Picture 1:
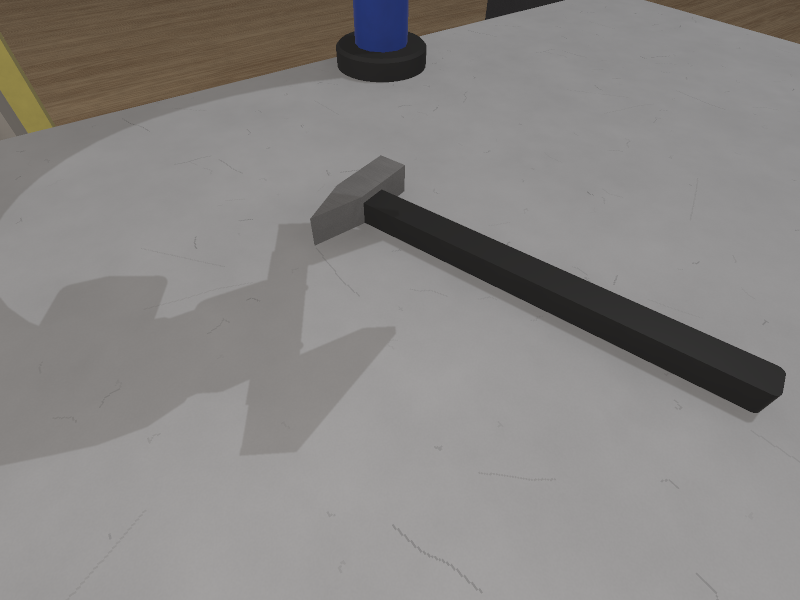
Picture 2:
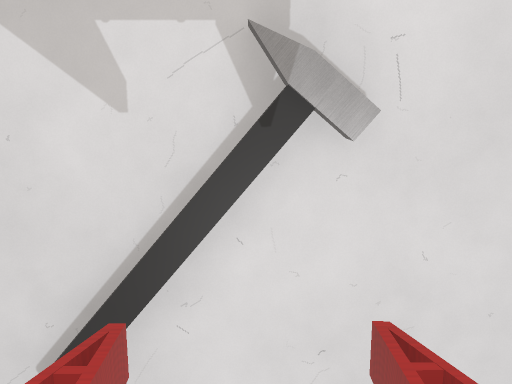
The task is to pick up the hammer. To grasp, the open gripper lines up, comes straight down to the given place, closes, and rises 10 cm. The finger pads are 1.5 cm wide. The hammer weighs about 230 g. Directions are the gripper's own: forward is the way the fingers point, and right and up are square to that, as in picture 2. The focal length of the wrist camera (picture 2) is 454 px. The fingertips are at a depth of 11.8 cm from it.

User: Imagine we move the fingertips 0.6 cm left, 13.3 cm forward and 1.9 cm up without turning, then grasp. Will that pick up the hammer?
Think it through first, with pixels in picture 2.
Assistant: Open fingertips: (178, 186) and (295, 185)
Their height above the table: 0.8 cm
Way in: clear.
The fingers overlap it by 0.7 cm from their tips.
Width at the pads: 3.3 cm
Once gripped, the pads press on it head-on.
Weight: about 230 g
Center of mass: (292, 113), 5.2 cm horizontally from the middle of where it's gripped
The pads can hold that.
Answer: Yes.
